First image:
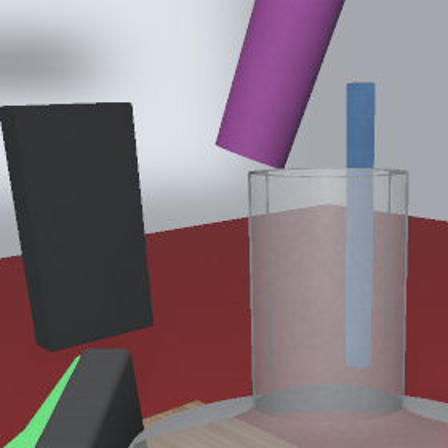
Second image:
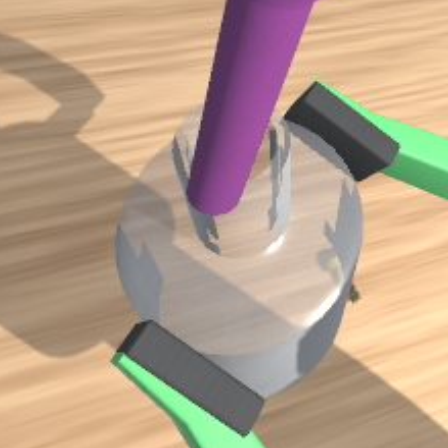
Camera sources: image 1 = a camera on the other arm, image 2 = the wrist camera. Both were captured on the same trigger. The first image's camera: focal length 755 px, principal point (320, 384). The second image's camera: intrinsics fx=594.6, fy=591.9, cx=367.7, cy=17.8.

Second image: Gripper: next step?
Swing the grasped funnel's rear end 17 deg left and 11 deg closer to the camera, pivoting on its leading end. Move the grasped funnel 0.0047 m right and 0.0098 m farther from the camera. Then slide it straight in.
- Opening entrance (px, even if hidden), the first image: (328, 173)
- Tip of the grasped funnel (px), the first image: (249, 157)
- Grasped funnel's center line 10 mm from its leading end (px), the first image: (274, 80)
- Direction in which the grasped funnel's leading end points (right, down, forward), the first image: [-0.34, 0.90, 0.28]
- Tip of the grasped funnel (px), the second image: (214, 192)
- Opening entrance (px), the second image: (232, 142)
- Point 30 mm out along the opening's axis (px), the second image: (218, 47)
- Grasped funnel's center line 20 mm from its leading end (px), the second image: (237, 111)
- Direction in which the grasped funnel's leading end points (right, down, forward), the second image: [-0.32, 0.79, 0.52]
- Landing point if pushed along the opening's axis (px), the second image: (215, 197)
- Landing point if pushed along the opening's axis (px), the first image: (249, 171)

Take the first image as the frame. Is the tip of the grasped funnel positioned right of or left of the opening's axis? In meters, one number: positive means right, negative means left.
-0.0105
